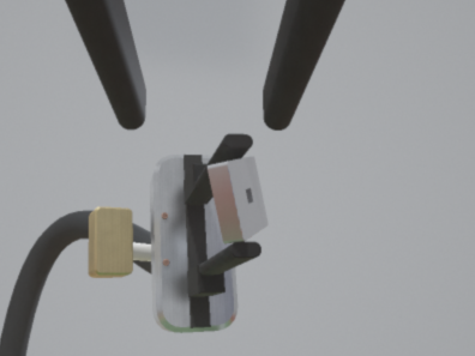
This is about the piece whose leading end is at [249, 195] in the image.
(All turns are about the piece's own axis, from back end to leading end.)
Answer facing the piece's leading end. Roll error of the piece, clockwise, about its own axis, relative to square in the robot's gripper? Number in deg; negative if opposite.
-20.2
